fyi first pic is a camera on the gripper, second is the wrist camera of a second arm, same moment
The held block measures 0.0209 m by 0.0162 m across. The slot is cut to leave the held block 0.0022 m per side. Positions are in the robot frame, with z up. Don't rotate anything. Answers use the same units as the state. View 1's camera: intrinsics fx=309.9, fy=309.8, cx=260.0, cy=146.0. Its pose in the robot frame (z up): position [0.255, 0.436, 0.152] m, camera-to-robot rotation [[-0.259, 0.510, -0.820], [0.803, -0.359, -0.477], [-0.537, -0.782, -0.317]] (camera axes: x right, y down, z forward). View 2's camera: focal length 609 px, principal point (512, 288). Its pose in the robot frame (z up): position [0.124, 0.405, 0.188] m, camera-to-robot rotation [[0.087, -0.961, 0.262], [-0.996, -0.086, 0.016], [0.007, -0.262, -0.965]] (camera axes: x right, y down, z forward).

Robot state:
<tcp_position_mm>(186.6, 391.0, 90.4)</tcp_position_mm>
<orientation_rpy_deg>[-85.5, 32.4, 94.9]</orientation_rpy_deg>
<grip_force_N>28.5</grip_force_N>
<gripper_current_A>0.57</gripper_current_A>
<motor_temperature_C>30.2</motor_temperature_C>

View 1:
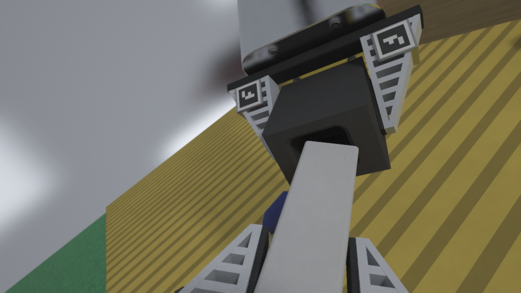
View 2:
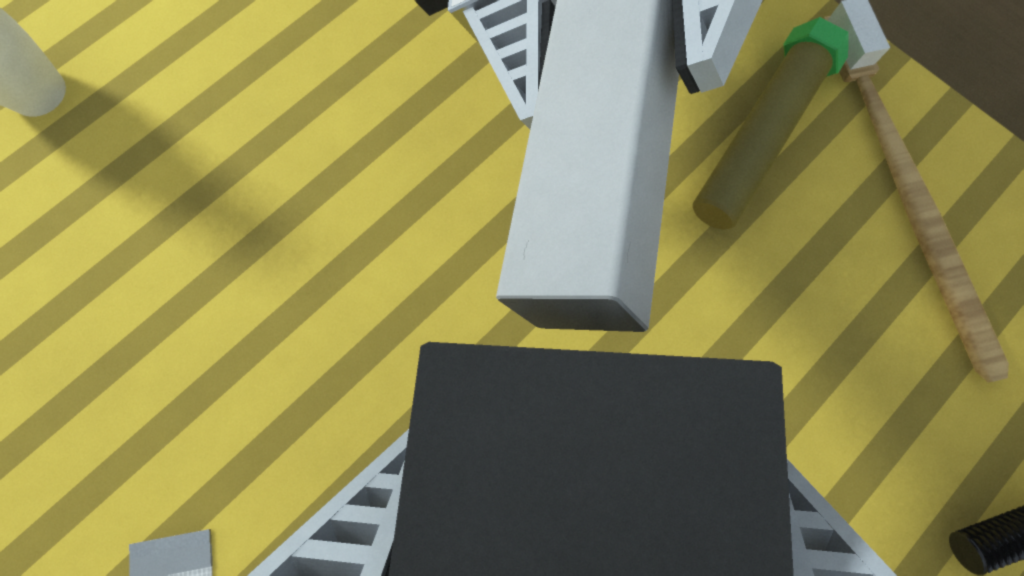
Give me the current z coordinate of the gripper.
90.4
